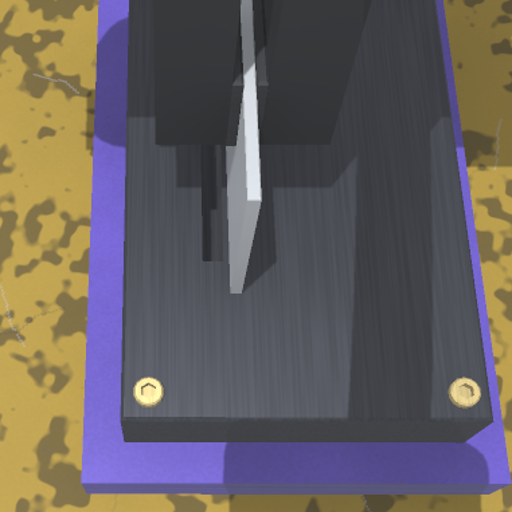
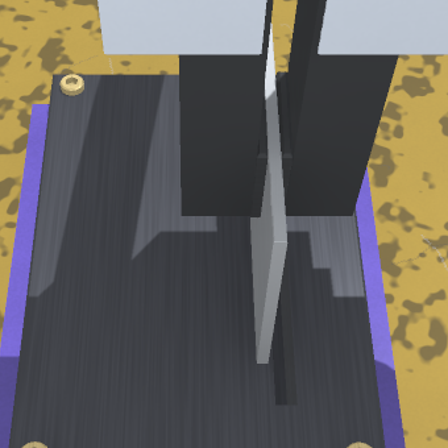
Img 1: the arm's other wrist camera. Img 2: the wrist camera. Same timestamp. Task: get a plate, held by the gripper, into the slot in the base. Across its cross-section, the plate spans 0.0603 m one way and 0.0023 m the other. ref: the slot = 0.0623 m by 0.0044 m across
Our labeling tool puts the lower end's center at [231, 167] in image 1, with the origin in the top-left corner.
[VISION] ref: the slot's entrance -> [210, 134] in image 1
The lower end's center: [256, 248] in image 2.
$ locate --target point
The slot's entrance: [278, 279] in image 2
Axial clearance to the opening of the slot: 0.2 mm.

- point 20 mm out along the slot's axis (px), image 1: [215, 73]
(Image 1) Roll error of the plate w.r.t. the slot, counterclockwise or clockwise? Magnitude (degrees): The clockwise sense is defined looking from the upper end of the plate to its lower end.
0°
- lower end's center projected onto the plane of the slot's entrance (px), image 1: [231, 167]
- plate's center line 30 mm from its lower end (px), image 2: [268, 140]
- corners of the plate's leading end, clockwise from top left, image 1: [223, 55], [233, 55], [241, 292], [230, 292]
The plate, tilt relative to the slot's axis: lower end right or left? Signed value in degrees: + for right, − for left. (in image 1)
0
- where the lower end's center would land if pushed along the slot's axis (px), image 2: [256, 248]
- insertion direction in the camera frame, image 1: [0.00, 0.33, 0.94]
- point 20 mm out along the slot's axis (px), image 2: [289, 213]
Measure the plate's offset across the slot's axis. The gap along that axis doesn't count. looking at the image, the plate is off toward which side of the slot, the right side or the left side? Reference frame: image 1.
the right side
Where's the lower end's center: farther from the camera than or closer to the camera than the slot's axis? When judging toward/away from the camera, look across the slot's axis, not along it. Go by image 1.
closer
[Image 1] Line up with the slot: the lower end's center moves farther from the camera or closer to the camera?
farther
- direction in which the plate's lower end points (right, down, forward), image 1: [0.00, 0.33, 0.94]
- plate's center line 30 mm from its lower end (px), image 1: [244, 74]
